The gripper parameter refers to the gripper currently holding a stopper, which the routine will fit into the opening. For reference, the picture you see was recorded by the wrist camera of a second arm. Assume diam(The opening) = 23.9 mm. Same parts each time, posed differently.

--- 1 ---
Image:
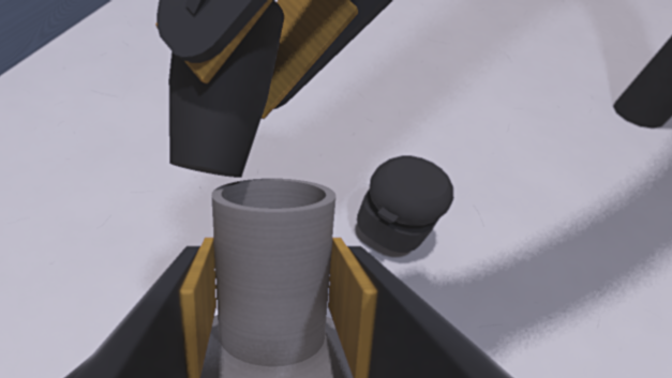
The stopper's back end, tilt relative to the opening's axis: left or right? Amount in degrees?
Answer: 11° right
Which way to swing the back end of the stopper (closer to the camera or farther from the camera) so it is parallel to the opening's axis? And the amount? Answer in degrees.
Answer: 18° closer
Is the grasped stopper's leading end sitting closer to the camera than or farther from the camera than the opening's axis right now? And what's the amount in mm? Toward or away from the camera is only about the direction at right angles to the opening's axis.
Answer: 9.0 mm farther
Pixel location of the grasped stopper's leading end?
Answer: (206, 170)

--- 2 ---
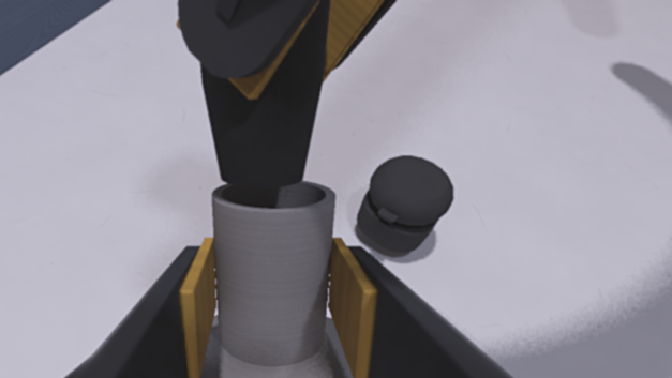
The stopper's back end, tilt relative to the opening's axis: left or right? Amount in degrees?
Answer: 0°
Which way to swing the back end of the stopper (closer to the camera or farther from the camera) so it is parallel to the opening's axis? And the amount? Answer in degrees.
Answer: 0°
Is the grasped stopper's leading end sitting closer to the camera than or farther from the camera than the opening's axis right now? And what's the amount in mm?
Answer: 4.7 mm closer
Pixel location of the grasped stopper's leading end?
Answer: (261, 177)

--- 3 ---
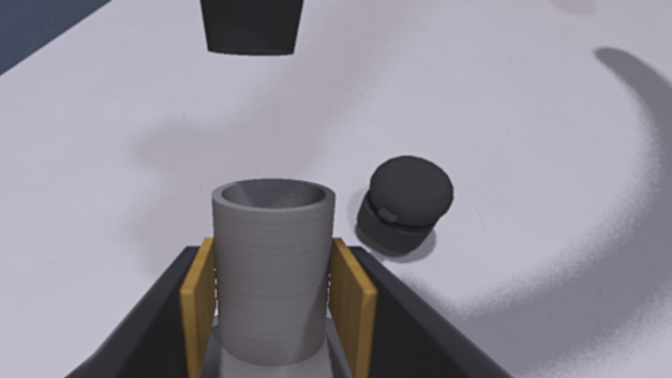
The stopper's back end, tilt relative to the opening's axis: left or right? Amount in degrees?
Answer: 2° right
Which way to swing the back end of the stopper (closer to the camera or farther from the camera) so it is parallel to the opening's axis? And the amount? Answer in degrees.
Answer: 3° closer
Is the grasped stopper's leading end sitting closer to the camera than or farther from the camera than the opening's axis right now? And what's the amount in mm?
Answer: 2.5 mm farther
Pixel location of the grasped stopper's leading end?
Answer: (250, 52)

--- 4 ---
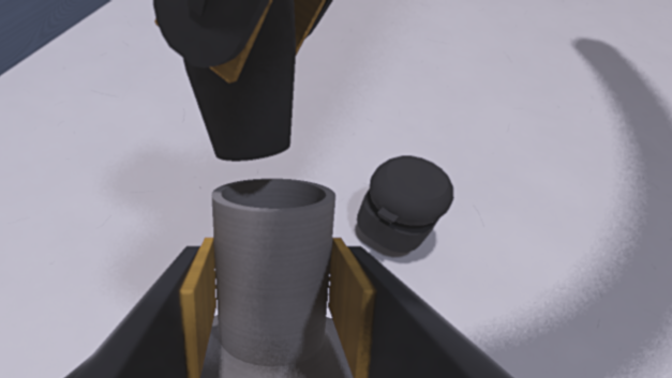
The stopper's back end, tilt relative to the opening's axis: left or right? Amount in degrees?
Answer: 7° left
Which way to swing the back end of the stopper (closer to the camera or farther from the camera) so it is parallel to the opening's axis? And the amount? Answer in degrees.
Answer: 5° farther
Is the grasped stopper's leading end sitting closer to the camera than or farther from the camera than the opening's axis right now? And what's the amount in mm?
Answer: 6.1 mm farther
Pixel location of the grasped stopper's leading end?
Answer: (252, 149)

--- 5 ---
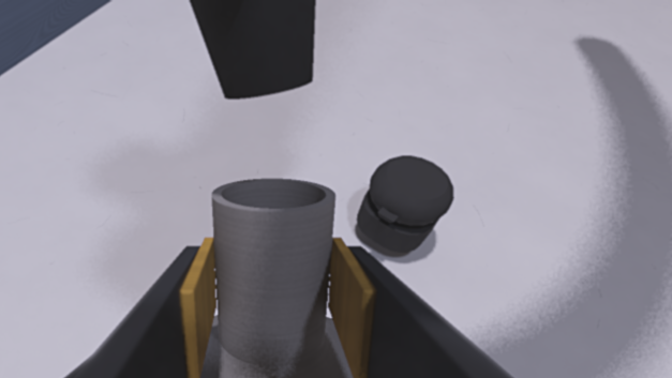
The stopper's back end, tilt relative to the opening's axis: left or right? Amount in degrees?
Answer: 10° left
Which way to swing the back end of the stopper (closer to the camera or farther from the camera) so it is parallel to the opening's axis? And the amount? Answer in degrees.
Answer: 5° farther
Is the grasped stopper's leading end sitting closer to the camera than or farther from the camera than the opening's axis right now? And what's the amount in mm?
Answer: 4.2 mm closer
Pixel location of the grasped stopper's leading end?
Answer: (268, 88)

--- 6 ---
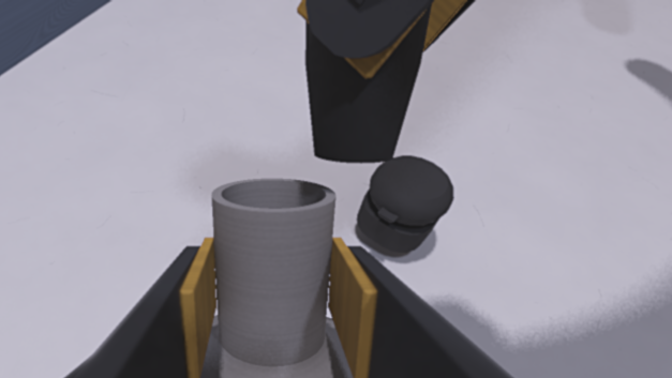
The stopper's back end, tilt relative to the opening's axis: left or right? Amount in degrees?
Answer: 0°
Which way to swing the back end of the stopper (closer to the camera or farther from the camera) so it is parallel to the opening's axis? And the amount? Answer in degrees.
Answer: 0°
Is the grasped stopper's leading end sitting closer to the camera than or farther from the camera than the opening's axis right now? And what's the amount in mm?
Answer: 5.6 mm farther
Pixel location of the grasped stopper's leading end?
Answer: (352, 155)
